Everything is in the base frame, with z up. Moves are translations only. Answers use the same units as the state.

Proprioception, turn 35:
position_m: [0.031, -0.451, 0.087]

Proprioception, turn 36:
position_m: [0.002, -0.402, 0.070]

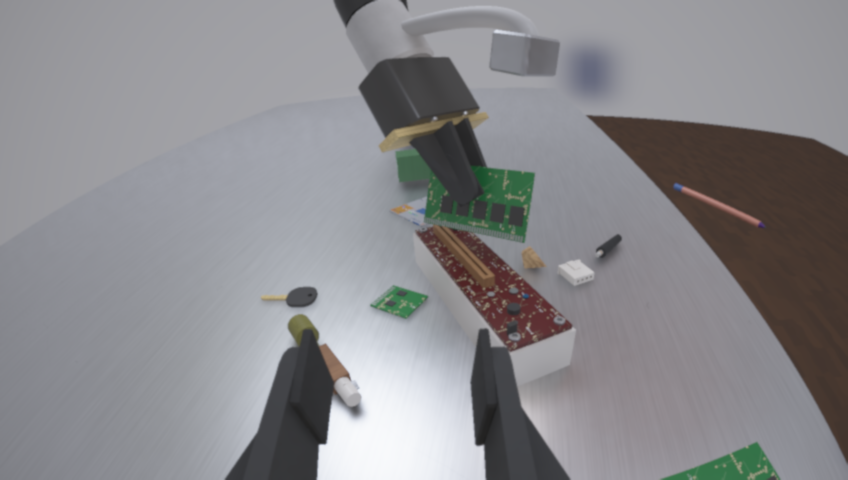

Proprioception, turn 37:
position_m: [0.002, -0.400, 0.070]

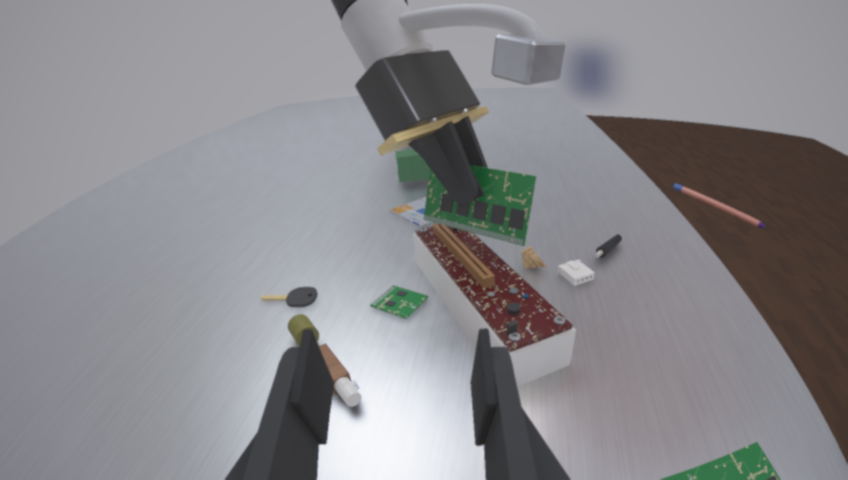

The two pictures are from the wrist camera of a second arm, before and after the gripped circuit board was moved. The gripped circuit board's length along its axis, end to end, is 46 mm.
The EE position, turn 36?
[0.002, -0.402, 0.070]

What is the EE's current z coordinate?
0.070

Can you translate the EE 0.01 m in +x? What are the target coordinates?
[0.012, -0.400, 0.070]
